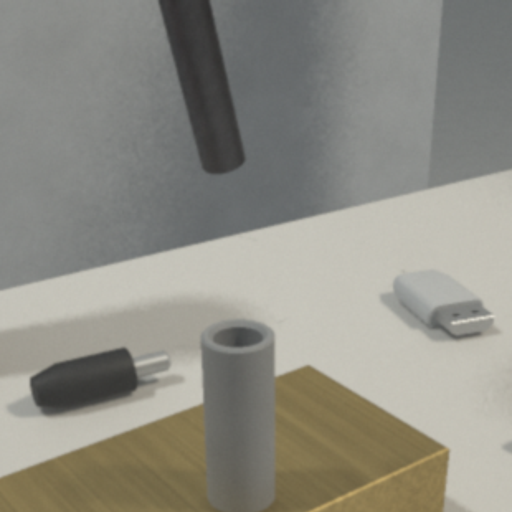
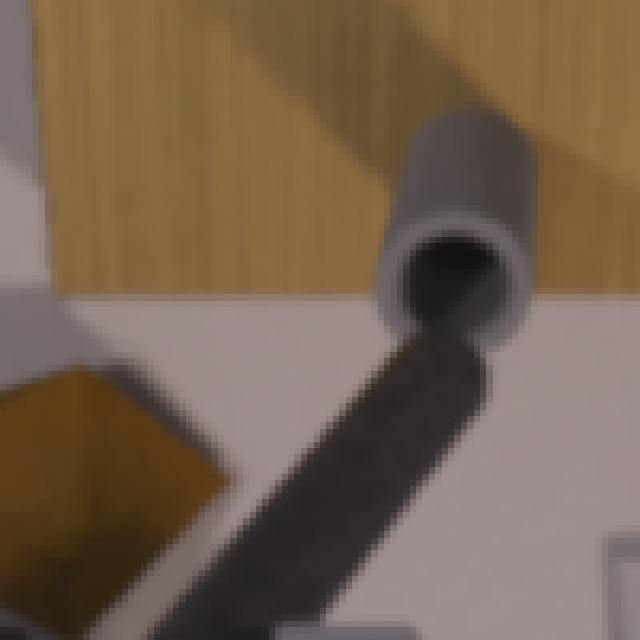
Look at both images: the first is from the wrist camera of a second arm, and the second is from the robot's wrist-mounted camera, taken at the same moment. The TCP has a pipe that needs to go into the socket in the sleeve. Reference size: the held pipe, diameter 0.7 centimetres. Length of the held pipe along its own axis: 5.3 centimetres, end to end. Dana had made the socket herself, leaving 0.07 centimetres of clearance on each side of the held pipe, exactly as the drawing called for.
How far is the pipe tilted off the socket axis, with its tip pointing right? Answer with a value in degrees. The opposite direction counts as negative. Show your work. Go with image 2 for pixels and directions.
Tip at [440, 377]
30 mm back along its center line: [259, 600]
If it were straight, that would be at [412, 577]
The difference has a component of 150.1 px left
At about 18.35 px/mm, that's 150.1 / 18.35 = 8.2 mm
Its rear end leans asin(8.2 / 30) = 16° that way, so its tip points right
=> 16
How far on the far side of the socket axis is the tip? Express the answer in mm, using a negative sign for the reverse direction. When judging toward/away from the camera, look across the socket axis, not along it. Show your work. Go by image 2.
Image 2: tip at [440, 377], socket at [453, 288]
Image 1: tip at [223, 161], socket at [237, 334]
Let g be the gap along the axis, d the offset away from image 2's camera, and s the offset to the right in image 2
s ≈ 0.0 mm
In image 2 it looks 5.8 mm out along the axis: 0.32 g + 0.95 d = 5.8
In image 1 it looks 26.7 mm out along the axis: 0.9 g - 0.39 d + 0.21 s = 26.7
Solving: g = 28.2 mm, d = -3.4 mm
=> -3.4
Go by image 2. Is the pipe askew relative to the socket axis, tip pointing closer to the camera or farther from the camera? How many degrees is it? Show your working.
Tip at [440, 377]
30 mm back along its center line: [259, 600]
If it were straight, that would be at [412, 577]
The difference has a component of 54.3 px farther from the camera
At about 16.32 px/mm, that's 54.3 / 16.32 = 3.3 mm
Its rear end leans asin(3.3 / 30) = 6° that way, so its tip points closer to the camera
=> 6° closer
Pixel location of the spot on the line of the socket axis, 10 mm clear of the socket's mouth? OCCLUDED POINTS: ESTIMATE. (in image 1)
[236, 278]
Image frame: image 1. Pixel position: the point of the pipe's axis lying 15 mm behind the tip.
[201, 71]
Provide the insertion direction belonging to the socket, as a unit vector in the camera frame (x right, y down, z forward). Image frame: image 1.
[0.02, 0.87, 0.50]
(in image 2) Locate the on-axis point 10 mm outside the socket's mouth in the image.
[447, 331]
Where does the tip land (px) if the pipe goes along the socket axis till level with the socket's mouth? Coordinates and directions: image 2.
[458, 247]
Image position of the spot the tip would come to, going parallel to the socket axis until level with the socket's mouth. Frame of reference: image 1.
[228, 326]
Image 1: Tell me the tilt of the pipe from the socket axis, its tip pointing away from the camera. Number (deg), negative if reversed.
13
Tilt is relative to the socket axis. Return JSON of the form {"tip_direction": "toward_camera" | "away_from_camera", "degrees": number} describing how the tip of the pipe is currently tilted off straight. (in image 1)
{"tip_direction": "away_from_camera", "degrees": 13}
